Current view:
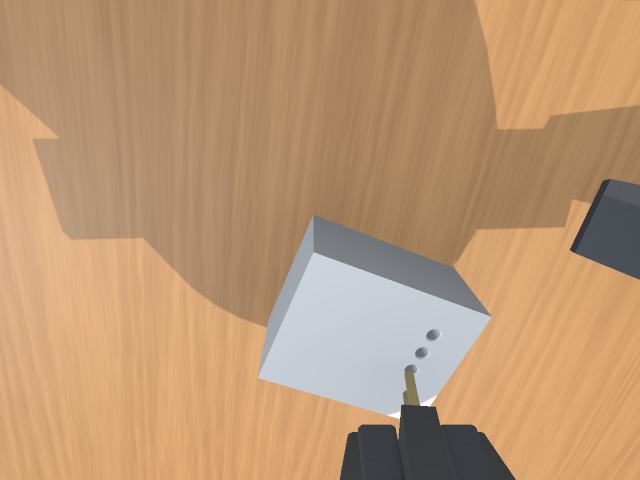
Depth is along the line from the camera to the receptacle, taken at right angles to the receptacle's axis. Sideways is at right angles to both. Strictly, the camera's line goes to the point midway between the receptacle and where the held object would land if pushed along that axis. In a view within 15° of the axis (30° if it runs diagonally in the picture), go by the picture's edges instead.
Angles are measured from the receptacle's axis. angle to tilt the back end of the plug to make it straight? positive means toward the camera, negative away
-5°
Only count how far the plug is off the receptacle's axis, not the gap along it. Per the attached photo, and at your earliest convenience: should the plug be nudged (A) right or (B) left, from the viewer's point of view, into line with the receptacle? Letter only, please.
A
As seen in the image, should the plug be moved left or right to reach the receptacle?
Right
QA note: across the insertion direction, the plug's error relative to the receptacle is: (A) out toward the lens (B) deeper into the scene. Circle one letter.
B
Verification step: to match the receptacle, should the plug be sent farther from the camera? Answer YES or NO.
NO
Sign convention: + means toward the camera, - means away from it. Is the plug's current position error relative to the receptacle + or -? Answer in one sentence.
The error is -.
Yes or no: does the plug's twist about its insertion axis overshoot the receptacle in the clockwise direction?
No
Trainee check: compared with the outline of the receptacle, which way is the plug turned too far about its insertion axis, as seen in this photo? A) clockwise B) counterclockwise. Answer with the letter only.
B
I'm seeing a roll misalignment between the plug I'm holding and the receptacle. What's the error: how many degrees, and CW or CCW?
23° CCW
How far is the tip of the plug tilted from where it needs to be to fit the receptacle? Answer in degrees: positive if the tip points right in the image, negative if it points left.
+5°
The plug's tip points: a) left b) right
b
